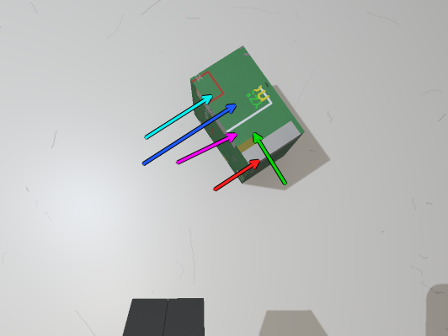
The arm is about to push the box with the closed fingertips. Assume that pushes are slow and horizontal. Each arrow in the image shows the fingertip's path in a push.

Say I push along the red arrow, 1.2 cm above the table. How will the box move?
It slides, and turns counterclockwise by about 35° (seen from above).
